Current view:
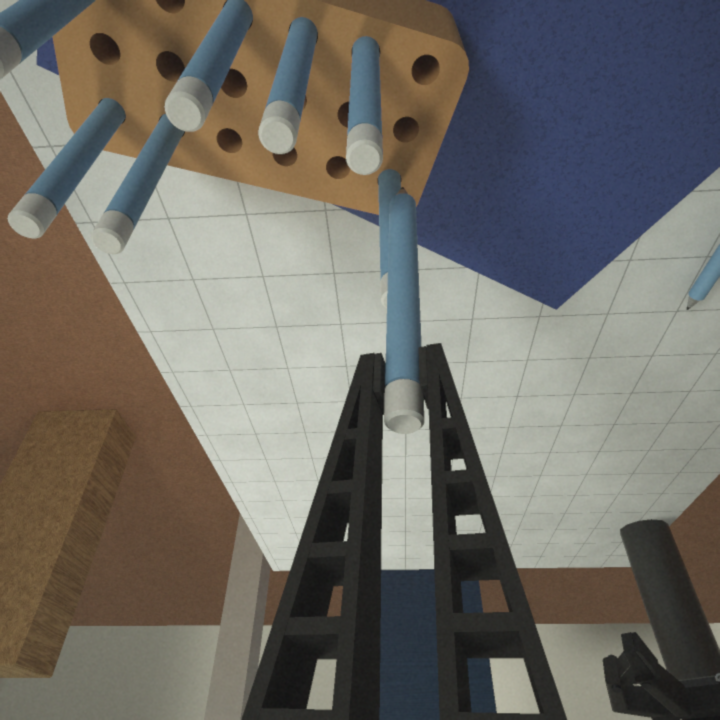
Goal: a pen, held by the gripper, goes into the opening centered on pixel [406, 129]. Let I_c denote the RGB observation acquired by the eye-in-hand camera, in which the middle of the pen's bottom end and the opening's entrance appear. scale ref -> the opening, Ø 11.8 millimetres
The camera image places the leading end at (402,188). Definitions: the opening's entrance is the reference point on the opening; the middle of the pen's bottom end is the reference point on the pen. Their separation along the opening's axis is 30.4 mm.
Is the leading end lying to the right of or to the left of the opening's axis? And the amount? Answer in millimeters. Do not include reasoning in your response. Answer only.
Left, 3.8 mm
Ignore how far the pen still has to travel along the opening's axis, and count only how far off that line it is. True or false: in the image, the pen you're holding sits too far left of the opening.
True
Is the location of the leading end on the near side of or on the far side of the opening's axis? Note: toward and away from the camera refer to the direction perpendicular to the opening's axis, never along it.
Far side
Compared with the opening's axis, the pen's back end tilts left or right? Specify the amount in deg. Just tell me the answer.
Left, 2 deg
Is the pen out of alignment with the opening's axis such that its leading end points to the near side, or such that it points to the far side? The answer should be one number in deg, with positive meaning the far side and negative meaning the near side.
2
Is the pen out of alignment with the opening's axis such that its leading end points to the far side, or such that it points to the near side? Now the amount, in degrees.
Far side, 2 deg
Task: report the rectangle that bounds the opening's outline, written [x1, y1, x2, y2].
[393, 116, 419, 142]
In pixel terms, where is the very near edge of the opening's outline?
(404,116)
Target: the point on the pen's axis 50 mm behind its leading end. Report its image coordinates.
(403,258)
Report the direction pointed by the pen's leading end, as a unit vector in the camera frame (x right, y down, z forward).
[0.05, -0.74, 0.67]
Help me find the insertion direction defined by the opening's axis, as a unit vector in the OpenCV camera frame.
[0.01, -0.76, 0.66]
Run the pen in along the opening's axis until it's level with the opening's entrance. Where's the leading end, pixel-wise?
(399,153)
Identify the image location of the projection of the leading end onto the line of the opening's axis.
(409,163)
